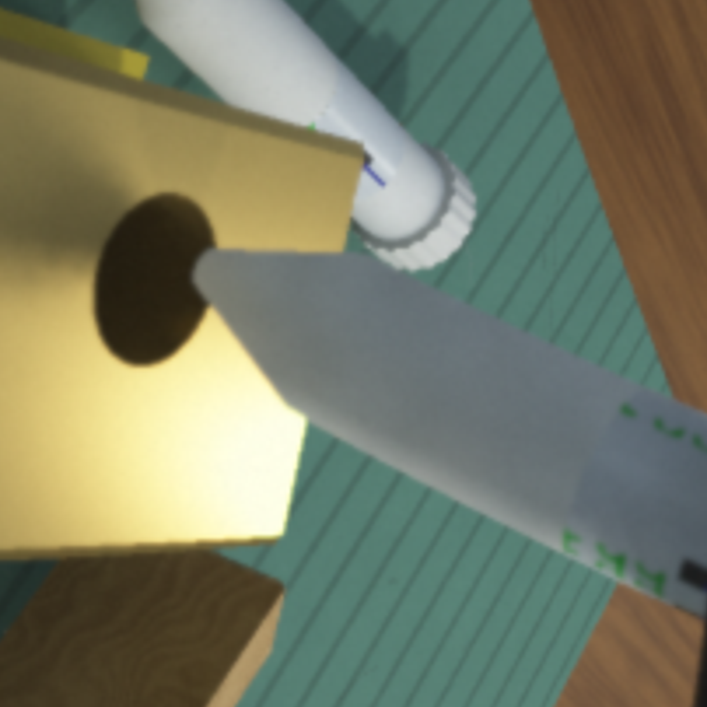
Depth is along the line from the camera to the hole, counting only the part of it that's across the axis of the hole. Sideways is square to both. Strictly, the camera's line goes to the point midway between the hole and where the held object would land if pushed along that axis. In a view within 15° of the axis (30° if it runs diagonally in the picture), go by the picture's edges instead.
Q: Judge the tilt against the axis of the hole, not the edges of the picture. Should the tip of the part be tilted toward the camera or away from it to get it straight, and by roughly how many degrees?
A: Away from the camera, 10°
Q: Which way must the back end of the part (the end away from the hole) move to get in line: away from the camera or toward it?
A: Toward it
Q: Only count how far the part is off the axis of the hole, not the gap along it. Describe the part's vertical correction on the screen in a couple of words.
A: Move it down
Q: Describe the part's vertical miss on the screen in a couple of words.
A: Too far up
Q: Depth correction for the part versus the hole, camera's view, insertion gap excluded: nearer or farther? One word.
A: nearer
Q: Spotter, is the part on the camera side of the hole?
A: No
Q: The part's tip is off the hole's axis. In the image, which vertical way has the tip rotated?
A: Up
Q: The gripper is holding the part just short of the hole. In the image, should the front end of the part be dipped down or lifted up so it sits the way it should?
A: down
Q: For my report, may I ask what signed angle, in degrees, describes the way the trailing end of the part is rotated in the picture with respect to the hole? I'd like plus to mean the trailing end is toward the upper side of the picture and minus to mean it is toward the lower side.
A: -9°
